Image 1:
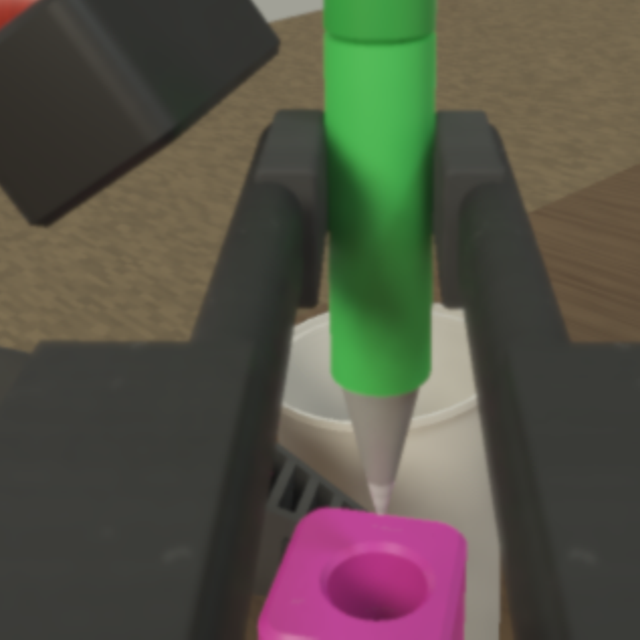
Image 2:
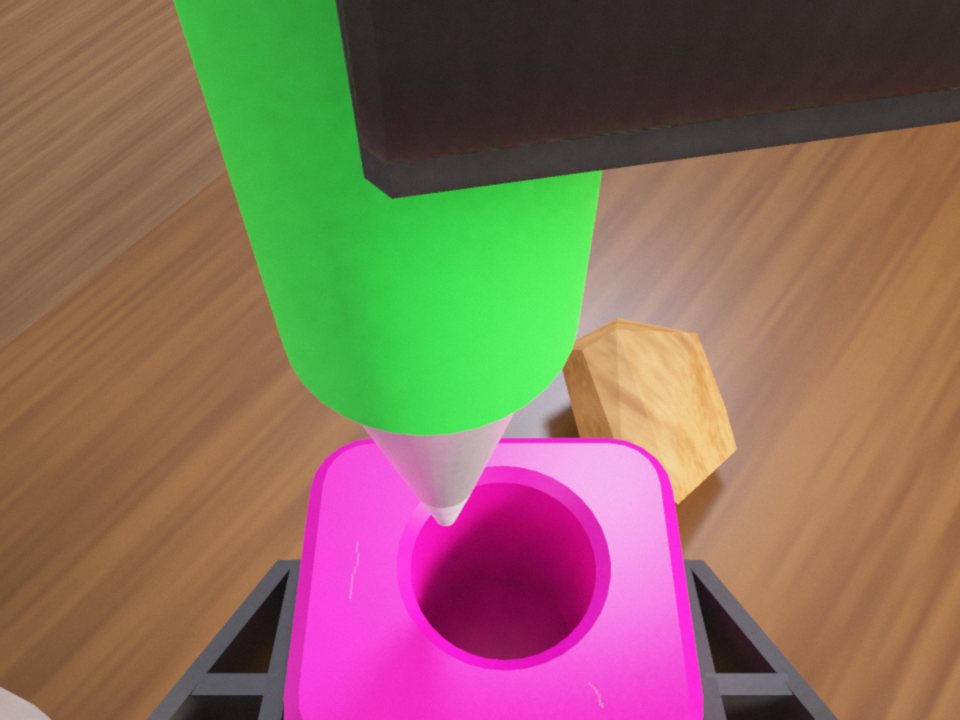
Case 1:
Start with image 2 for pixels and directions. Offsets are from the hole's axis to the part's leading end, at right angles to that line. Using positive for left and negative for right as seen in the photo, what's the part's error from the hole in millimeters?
+5 mm
